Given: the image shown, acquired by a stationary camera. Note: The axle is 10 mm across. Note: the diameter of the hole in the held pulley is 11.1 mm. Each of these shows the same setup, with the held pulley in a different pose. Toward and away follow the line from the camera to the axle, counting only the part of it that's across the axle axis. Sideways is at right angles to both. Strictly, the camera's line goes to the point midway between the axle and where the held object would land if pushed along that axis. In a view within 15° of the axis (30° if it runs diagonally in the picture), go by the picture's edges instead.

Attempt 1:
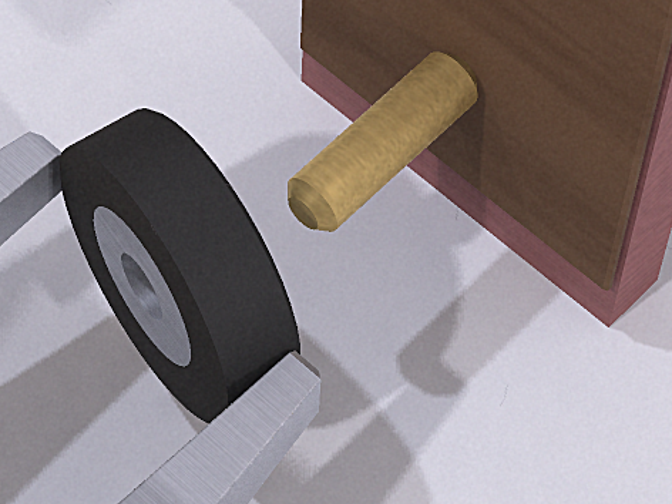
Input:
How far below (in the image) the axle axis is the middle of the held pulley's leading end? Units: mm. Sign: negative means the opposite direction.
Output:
-5.1
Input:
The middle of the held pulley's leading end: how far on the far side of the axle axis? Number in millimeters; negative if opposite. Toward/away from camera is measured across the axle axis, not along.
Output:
5.5
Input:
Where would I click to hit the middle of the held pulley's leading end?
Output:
x=216, y=244
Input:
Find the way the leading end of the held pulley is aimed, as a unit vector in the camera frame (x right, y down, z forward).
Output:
[0.83, -0.46, 0.31]

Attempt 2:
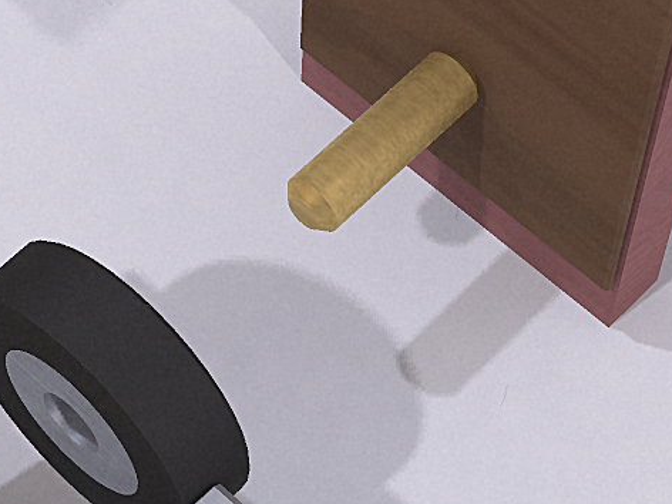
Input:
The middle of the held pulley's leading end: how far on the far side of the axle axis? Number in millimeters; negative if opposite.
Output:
-0.3
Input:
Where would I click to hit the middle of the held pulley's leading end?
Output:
x=136, y=363
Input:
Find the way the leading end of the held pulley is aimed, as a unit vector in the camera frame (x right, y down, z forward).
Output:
[0.69, -0.61, 0.39]

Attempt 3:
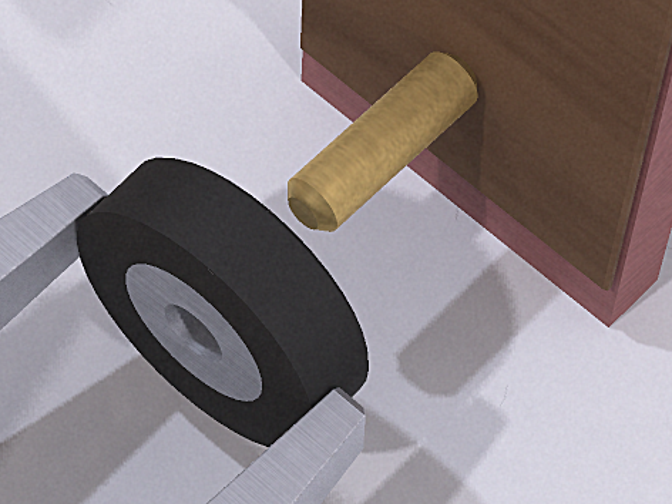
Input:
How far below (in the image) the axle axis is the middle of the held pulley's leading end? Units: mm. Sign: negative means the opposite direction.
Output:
1.6
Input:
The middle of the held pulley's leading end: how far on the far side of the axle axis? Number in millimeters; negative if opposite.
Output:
4.5
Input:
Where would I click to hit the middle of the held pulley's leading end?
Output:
x=251, y=274
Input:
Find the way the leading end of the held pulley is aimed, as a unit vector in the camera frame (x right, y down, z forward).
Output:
[0.65, -0.64, 0.41]

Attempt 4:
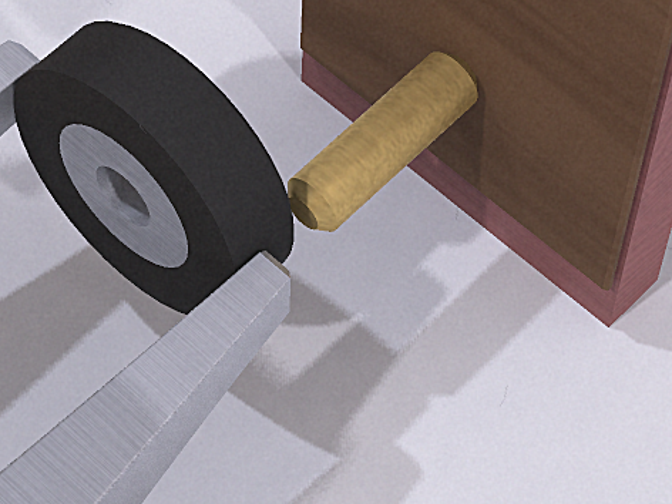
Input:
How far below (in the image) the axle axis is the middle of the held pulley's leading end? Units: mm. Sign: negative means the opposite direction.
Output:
-19.1
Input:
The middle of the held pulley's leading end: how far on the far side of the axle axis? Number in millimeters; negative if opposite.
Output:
8.0
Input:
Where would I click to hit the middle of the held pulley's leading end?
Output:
x=184, y=143
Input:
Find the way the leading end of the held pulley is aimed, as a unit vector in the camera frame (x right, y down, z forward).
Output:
[0.68, -0.60, 0.42]

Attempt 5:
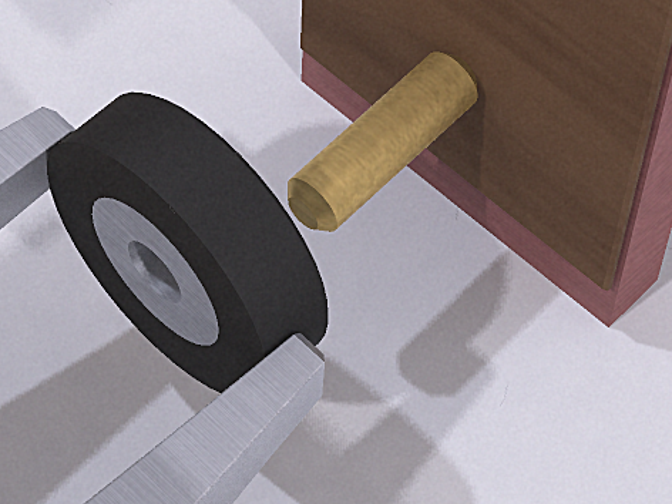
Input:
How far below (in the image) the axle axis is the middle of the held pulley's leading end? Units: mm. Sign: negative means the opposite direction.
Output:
-7.4
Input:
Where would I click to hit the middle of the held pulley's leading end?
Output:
x=219, y=218
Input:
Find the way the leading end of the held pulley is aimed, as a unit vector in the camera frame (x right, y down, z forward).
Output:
[0.71, -0.59, 0.38]

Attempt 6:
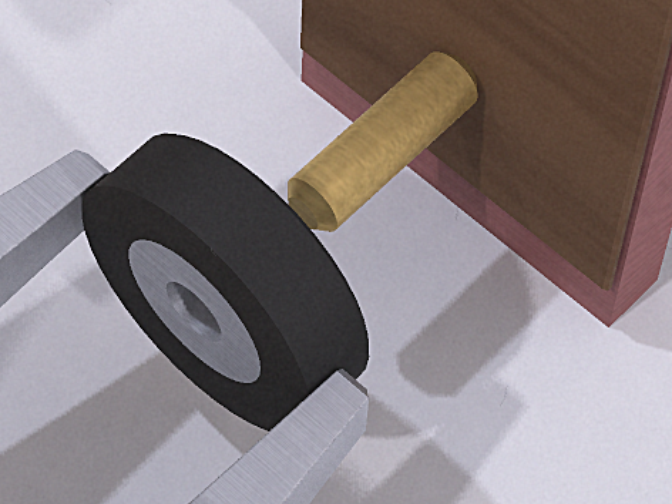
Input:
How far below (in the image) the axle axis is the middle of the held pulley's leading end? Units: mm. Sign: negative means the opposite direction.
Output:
0.0
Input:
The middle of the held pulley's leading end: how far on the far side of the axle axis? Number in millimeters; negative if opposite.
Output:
0.0
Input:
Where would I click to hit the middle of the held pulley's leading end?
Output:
x=256, y=255
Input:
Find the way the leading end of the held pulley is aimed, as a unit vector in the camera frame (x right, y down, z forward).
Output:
[0.69, -0.61, 0.39]

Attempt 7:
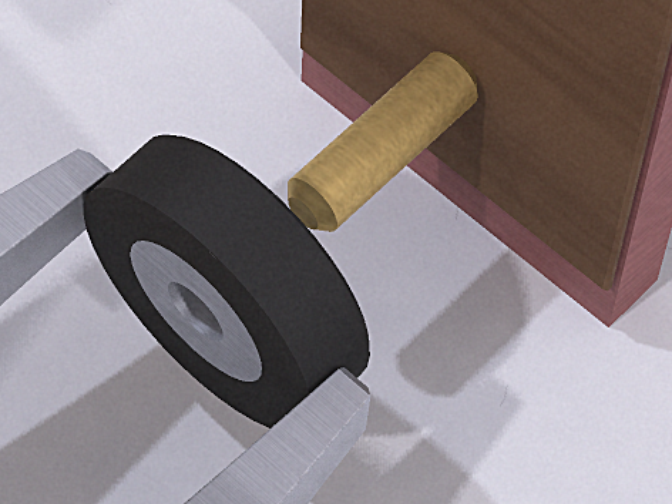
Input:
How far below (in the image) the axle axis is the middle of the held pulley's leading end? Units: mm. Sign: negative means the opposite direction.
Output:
0.0
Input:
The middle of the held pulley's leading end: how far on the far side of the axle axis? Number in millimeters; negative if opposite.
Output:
1.4
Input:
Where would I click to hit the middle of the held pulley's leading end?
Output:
x=257, y=254
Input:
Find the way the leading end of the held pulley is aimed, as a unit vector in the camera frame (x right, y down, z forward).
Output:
[0.69, -0.62, 0.37]

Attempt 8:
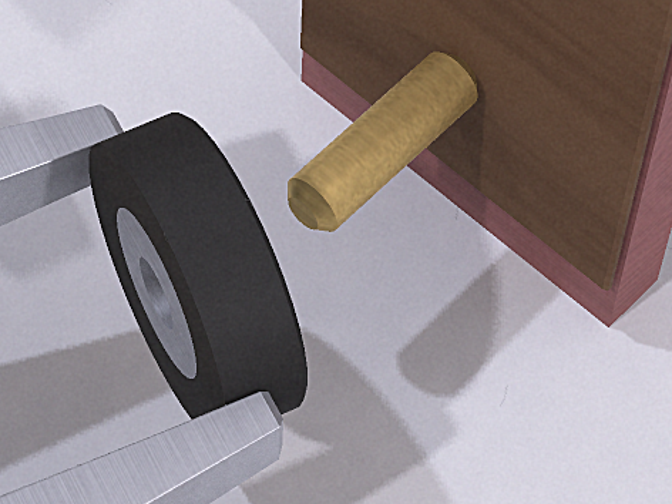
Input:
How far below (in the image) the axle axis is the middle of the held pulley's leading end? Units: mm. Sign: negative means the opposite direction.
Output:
-1.5
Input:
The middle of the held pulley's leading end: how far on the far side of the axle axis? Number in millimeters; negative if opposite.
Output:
-3.4
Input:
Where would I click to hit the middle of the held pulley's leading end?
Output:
x=237, y=258
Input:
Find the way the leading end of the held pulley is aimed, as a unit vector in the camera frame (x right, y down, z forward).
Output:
[0.89, -0.37, 0.25]
